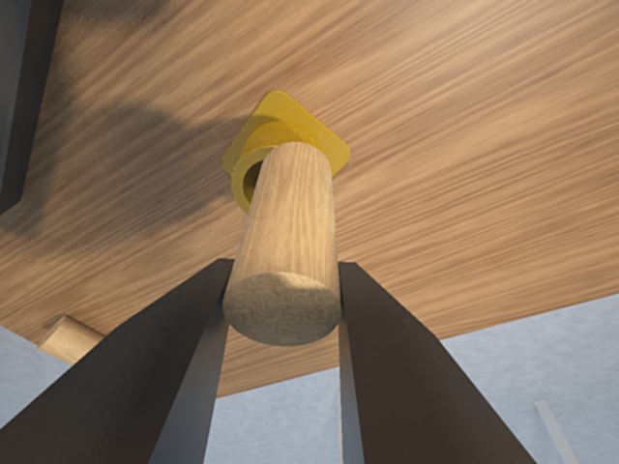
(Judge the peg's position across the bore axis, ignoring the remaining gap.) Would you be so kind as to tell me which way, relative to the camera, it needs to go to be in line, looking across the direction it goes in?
Away from the camera

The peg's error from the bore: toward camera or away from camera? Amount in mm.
Toward camera, 15.7 mm.

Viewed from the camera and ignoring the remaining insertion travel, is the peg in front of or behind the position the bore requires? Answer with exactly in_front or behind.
in_front

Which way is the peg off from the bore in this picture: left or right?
right
